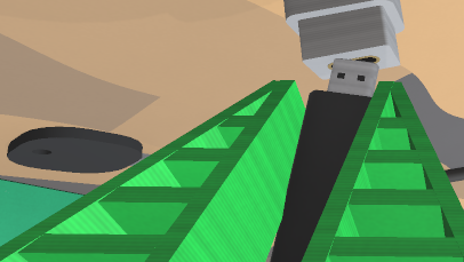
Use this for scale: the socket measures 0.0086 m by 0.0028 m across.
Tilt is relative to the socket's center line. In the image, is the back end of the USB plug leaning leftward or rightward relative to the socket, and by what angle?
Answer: Leftward, 18°

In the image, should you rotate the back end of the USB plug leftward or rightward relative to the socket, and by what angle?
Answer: Rightward, 18°

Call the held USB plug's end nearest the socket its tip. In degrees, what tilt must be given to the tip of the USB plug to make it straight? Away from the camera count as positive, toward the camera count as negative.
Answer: +6°

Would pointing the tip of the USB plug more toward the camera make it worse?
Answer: Yes

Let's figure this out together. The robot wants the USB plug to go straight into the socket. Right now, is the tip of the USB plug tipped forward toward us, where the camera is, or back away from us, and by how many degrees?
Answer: Forward toward us, 6 degrees.

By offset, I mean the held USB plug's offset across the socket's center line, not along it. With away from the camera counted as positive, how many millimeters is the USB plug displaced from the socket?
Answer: -3.4 mm

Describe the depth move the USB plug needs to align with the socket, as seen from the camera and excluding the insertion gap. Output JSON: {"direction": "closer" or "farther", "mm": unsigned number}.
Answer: {"direction": "farther", "mm": 3.4}

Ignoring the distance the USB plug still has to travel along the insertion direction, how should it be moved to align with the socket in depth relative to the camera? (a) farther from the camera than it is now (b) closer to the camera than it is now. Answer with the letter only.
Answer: a
